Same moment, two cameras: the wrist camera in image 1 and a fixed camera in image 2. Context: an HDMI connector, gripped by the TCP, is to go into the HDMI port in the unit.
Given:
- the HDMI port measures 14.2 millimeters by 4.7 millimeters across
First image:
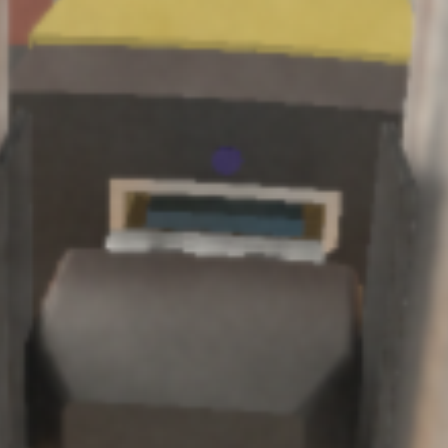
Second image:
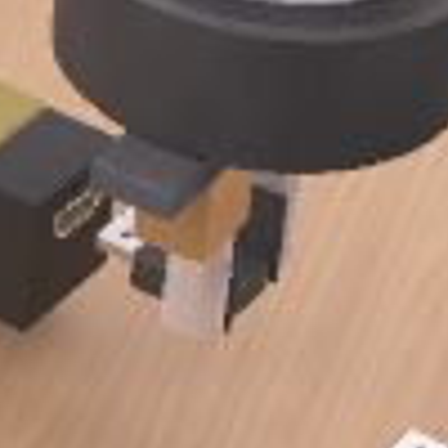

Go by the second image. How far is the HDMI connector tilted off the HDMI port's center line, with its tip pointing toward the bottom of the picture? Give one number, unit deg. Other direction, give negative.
0.0
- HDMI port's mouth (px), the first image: [223, 226]
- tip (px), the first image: [216, 263]
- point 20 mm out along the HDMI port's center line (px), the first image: [204, 329]
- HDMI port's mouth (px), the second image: [78, 211]
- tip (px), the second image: [114, 228]
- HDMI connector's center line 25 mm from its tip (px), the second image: [230, 282]
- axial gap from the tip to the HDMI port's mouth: 7.9 mm
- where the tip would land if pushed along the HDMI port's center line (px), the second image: [78, 211]
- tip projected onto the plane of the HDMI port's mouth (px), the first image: [223, 227]
